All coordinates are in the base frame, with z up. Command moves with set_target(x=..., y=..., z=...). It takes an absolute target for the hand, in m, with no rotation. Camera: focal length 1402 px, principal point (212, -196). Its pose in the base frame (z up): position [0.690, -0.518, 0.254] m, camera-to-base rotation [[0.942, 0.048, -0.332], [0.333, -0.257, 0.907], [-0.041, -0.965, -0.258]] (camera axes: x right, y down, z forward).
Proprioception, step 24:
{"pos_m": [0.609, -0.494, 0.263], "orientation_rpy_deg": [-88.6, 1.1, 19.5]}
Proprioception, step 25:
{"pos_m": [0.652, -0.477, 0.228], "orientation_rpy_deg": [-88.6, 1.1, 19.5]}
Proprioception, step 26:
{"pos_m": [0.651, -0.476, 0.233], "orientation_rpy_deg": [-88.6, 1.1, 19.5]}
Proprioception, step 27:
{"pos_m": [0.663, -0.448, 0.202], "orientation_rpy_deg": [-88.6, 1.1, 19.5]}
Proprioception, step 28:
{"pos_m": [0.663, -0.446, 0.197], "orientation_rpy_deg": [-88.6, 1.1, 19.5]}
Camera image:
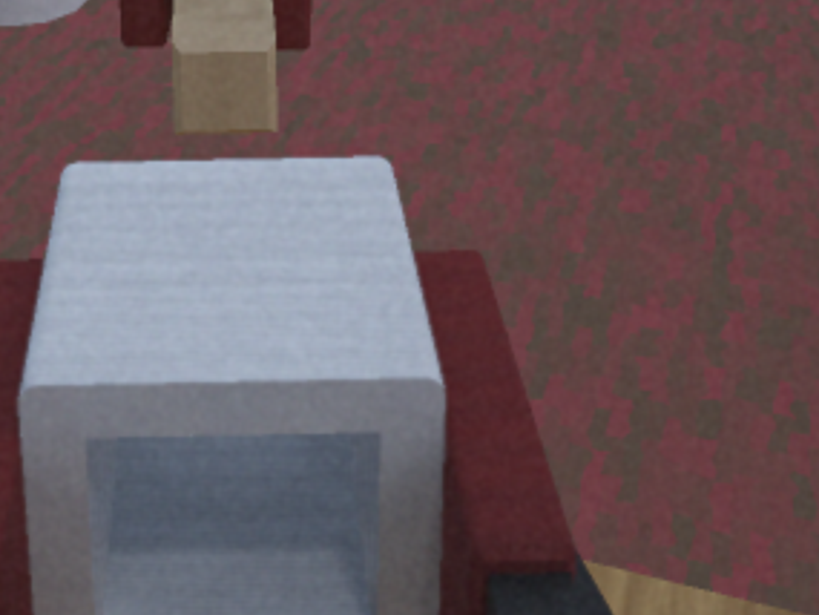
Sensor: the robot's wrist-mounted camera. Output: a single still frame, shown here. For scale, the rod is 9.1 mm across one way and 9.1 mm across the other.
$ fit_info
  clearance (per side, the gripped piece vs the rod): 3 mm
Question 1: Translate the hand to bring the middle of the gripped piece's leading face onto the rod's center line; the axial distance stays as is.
set_target(x=0.663, y=-0.446, z=0.197)
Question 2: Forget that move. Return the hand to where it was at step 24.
set_target(x=0.609, y=-0.494, z=0.263)
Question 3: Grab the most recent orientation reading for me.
[-88.6, 1.1, 19.5]
